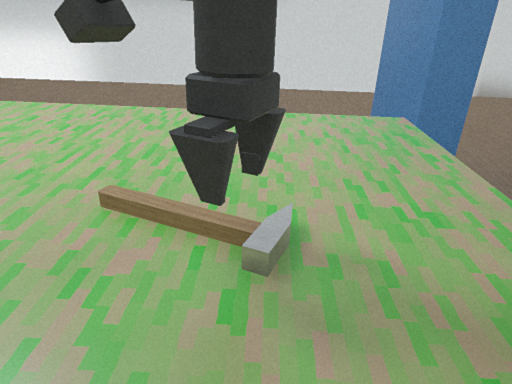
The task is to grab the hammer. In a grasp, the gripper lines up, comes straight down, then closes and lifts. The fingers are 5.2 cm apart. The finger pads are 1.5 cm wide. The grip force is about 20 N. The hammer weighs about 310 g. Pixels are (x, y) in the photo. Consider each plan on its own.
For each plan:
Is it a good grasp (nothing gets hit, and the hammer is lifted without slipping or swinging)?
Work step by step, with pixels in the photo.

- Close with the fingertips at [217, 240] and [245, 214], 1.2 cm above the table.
Way in: clear.
The fingers overlap it by 0.5 cm from their tips.
Width at the pads: 2.0 cm
Once gripped, the pads press on it head-on.
Weight: about 310 g
Center of mass: [259, 236], 2.6 cm horizontally from the middle of where it's gripped
The pads can hold that.
Answer: Yes

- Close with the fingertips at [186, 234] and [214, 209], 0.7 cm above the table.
Way in: clear.
The fingers overlap it by 1.0 cm from their tips.
Width at the pads: 2.0 cm
Once gripped, the pads press on it head-on.
Weight: about 310 g
Center of mass: [259, 236], 6.1 cm horizontally from the middle of where it's gripped
The pads can hold that.
Answer: Yes

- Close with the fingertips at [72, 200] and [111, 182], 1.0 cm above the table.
Way in: clear.
Between the pads: nothing. They close 0.8 cm to the side of it.
Answer: No

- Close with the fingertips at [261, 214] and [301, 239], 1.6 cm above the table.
Way in: clear.
The fingers overlap it by 0.7 cm from their tips.
Width at the pads: 2.7 cm
Once gripped, the pads press on it about 10° from head-on.
Weight: about 310 g
Center of mass: [259, 236], 2.1 cm horizontally from the middle of where it's gripped
The pads can hold that.
Answer: Yes

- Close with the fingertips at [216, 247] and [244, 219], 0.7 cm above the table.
Way in: clear.
The fingers overlap it by 1.0 cm from their tips.
Width at the pads: 2.0 cm
Once gripped, the pads press on it head-on.
Weight: about 310 g
Center of mass: [259, 236], 2.7 cm horizontally from the middle of where it's gripped
The pads can hold that.
Answer: Yes

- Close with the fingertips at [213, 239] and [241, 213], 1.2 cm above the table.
Way in: clear.
The fingers overlap it by 0.5 cm from their tips.
Width at the pads: 2.0 cm
Once gripped, the pads press on it head-on.
Weight: about 310 g
Center of mass: [259, 236], 3.0 cm horizontally from the middle of where it's gripped
The pads can hold that.
Answer: Yes
